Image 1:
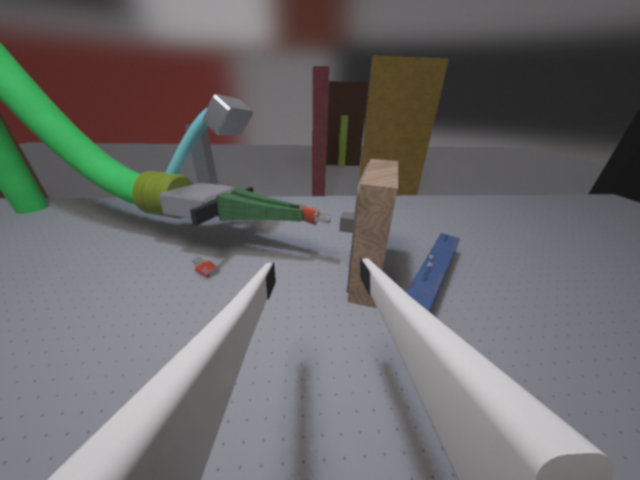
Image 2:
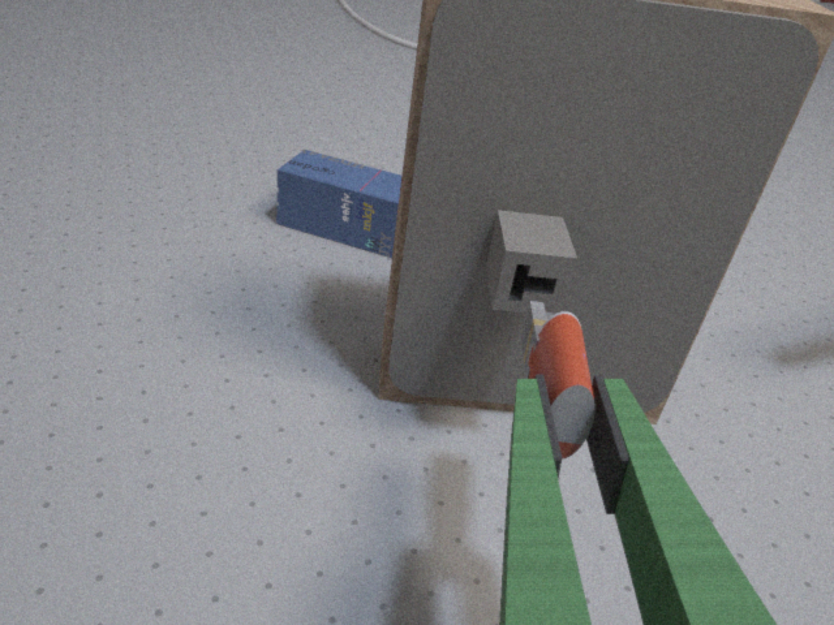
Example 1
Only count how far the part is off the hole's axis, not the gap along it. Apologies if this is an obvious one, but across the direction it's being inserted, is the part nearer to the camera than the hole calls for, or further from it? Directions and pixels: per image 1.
nearer
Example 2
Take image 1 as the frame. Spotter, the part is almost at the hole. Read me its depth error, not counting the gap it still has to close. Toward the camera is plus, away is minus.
+0.9 mm
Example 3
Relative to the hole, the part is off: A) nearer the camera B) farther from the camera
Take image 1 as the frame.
A
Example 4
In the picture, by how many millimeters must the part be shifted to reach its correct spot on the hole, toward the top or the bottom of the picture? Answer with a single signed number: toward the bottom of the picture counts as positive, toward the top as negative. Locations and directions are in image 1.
-1.1 mm
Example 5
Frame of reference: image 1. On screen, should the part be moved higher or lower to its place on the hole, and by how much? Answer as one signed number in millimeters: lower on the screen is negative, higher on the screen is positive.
+1.1 mm
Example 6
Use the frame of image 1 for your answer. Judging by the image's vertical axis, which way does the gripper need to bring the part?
Up
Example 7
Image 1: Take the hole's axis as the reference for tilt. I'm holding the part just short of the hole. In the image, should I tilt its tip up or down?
Up
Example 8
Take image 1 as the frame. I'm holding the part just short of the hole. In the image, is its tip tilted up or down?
Down
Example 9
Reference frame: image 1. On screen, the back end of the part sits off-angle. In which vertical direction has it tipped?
Up
